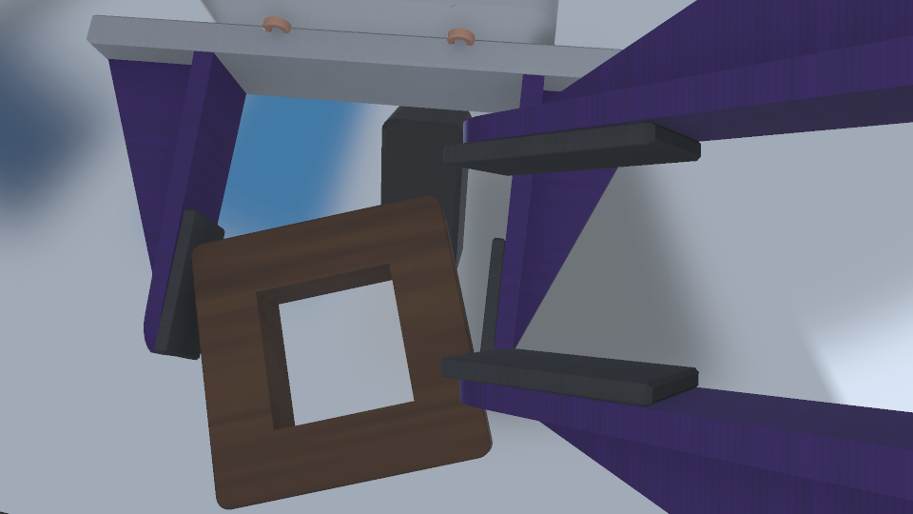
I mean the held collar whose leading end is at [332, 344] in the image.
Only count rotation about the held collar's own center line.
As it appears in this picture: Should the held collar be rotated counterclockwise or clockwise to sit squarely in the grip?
clockwise
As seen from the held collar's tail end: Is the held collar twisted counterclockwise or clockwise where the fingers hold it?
clockwise
